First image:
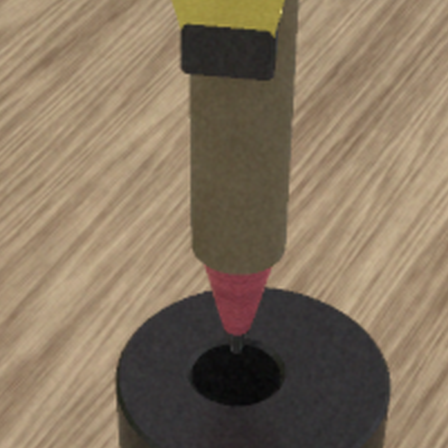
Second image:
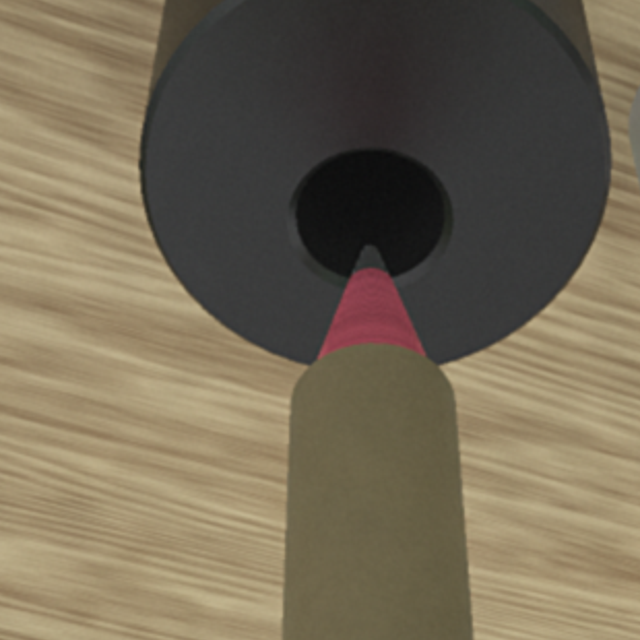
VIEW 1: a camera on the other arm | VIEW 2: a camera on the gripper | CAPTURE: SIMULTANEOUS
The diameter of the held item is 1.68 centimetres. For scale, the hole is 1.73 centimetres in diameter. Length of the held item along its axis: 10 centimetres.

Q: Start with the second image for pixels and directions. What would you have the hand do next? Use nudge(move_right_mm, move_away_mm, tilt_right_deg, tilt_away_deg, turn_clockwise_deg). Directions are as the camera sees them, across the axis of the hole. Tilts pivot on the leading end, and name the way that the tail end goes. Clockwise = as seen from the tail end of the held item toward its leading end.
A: nudge(0.1, -0.1, 0, 0, 0)
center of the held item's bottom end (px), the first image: (236, 350)
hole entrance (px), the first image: (236, 370)
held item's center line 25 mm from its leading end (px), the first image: (238, 249)
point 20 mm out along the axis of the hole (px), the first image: (238, 292)
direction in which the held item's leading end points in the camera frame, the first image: [-0.07, 0.65, 0.76]
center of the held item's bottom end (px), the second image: (369, 251)
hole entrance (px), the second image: (370, 223)
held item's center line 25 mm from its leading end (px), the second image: (372, 400)
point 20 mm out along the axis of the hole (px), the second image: (371, 335)
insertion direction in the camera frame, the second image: [0.00, -0.79, 0.61]
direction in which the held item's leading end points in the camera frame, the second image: [-0.01, -0.79, 0.61]
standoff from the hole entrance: 5.2 mm
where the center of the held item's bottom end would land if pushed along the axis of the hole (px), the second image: (369, 224)
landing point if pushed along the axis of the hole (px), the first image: (235, 370)
